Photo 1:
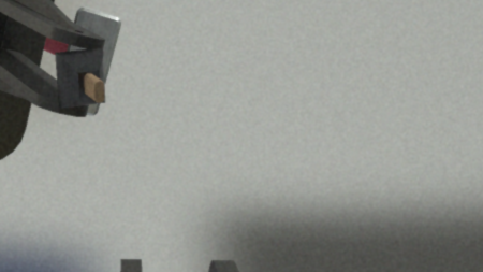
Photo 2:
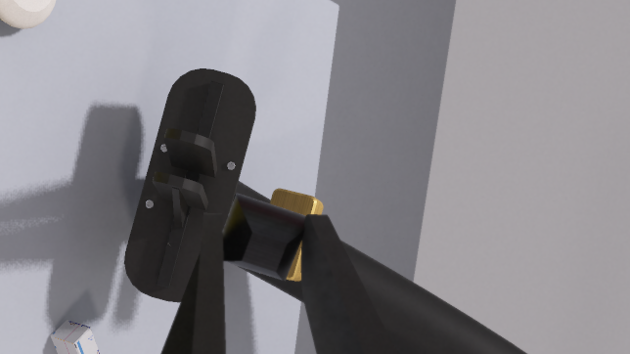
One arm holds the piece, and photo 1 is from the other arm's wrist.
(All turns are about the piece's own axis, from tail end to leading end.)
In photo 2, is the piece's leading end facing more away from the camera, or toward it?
Away
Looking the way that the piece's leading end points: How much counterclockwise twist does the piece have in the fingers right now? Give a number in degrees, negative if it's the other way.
-18
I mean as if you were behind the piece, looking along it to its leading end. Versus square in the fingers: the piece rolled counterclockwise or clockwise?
Clockwise
